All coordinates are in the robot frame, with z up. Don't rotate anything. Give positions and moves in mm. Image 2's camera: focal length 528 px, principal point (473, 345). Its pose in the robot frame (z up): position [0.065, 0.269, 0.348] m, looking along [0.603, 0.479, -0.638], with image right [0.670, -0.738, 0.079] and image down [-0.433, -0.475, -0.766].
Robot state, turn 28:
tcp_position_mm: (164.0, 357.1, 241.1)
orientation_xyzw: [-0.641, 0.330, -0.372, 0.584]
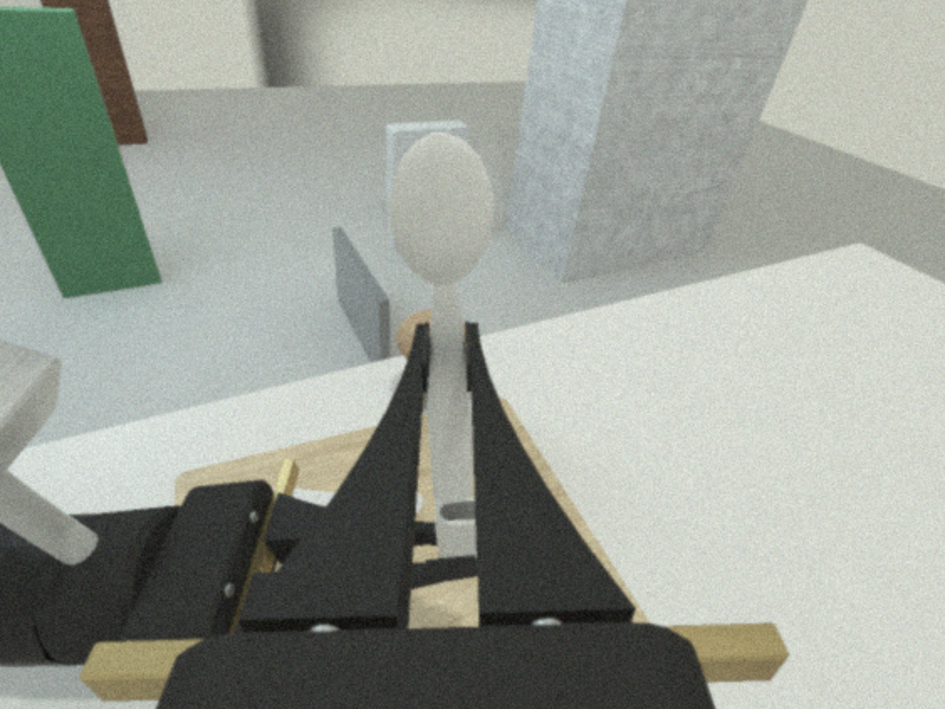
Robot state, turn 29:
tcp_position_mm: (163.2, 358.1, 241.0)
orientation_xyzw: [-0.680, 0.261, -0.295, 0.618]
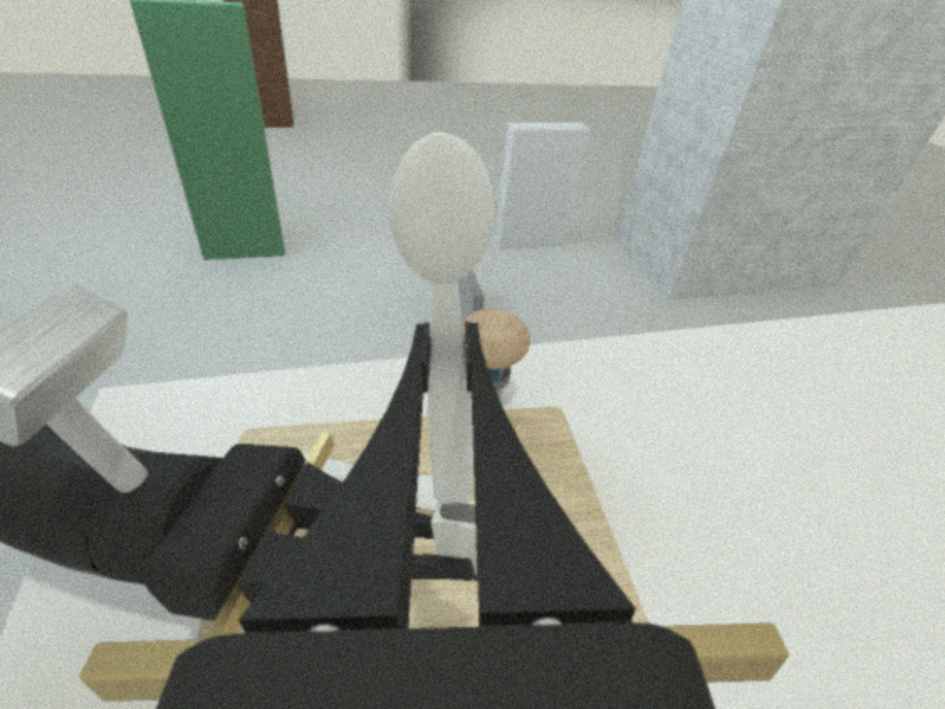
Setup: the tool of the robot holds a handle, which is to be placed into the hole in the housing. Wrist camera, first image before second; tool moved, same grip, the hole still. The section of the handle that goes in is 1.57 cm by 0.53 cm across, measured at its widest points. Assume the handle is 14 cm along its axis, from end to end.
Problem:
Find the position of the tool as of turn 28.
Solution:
(164.0, 357.1, 241.1)

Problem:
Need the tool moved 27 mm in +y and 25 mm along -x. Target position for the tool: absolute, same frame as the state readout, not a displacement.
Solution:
(138.2, 385.1, 241.0)
